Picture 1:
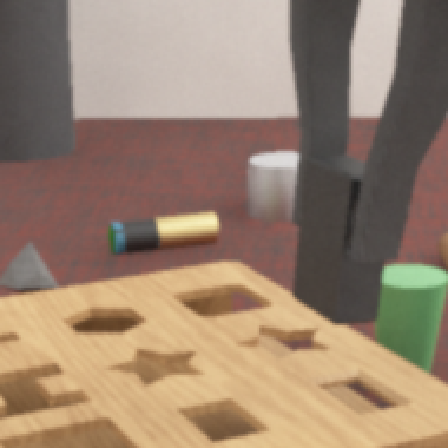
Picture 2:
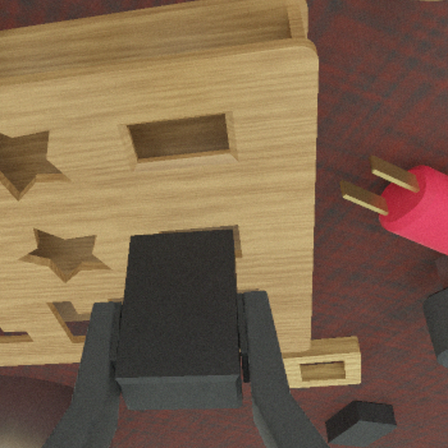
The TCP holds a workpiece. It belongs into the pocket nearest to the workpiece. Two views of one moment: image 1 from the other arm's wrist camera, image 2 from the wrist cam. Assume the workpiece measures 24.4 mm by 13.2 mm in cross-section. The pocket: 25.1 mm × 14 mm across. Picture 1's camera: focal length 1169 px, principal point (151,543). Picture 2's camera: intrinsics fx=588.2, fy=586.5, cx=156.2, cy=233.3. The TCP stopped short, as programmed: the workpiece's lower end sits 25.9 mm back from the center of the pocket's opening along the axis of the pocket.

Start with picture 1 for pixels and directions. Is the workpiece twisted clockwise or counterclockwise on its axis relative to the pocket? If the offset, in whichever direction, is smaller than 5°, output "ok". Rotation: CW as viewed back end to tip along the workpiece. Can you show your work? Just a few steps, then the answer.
Across its tip, its midline runs from (315,312) to (351,309)
Matched to the pocket, that would run from (315,313) to (351,309)
So it's rolled about 2° clockwise
Answer: ok
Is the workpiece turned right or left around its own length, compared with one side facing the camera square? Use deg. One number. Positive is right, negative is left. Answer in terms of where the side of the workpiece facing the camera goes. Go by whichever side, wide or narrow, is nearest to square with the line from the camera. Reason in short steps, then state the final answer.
Across its tip, its midline runs from (315,312) to (351,309)
Square to the camera, that would run from (312,309) to (354,313)
So it's rolled about 31° right
Answer: +31
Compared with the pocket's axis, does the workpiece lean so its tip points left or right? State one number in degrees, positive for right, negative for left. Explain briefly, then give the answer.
Tip at (333,311)
30 mm back along its center line: (346,201)
If it were straight, that would be at (338,202)
The difference has a component of 7.3 px right
At about 3.82 px/mm, that's 7.3 / 3.82 = 1.9 mm
Its back end leans asin(1.9 / 30) = 4° that way, so its tip points left
Answer: -4
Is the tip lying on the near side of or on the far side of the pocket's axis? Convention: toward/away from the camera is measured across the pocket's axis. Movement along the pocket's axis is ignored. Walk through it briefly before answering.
Picture 1: tip at (333,311), pocket at (359,390)
Picture 2: tip at (184,247), pocket at (179,144)
Let g be the gap along the axis, d the offset away from picture 1's camera, and s the offset to the right in picture 1
s ≈ -8.6 mm
In picture 1 it looks 21.6 mm out along the axis: 0.92 g + 0.39 d + 0.01 s = 21.6
In picture 2 it looks 1.9 mm across the axis (right is positive): -0.93 d + 0.38 s = 1.9
Solving: g = 25.9 mm, d = -5.6 mm
Answer: Near side
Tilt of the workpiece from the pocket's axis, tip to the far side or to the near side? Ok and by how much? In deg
Near side, 2°
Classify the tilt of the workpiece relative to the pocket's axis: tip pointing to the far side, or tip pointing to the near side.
Near side
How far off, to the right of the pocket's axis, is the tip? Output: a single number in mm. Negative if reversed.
-8.6
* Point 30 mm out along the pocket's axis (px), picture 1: (365,291)
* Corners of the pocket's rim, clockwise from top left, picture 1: (316,380), (357,371), (404,401), (361,411)
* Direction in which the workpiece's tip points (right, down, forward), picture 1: [-0.04, 0.87, 0.49]
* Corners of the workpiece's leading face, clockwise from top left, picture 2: (135,235), (229,228), (231,259), (143,264)
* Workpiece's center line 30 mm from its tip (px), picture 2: (181,355)
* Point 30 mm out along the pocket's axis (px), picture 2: (176,235)
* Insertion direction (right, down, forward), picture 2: [0.04, -0.79, 0.61]
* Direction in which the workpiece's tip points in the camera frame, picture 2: [0.05, -0.74, 0.67]
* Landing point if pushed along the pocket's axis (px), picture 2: (185,171)
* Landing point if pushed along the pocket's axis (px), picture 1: (329,397)
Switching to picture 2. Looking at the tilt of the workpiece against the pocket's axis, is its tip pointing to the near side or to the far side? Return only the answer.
Far side
